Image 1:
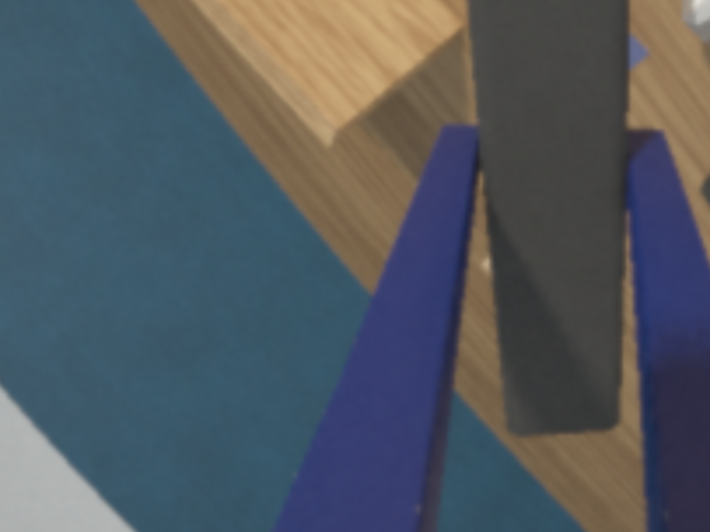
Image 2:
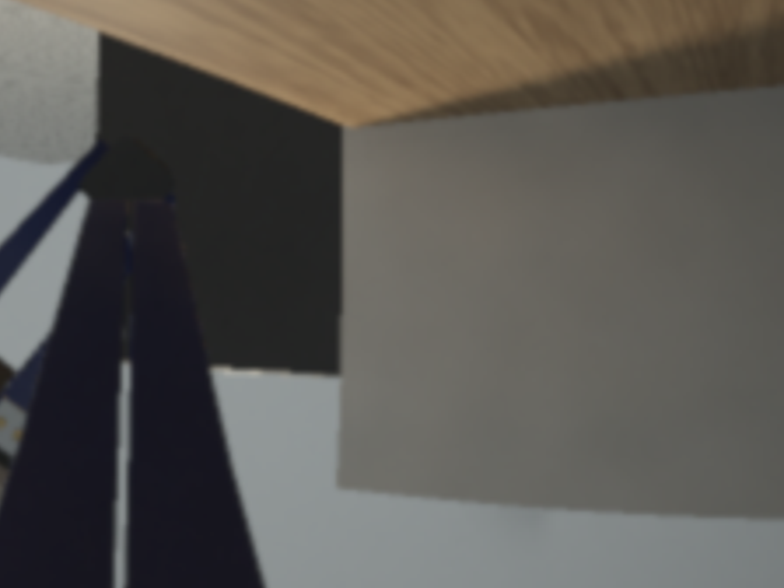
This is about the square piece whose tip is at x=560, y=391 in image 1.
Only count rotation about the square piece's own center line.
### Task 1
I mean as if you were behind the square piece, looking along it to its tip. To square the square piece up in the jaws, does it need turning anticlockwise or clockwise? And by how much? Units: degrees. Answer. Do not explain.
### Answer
Clockwise, 5°
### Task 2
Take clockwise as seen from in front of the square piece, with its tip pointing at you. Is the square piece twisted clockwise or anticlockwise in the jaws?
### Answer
Clockwise
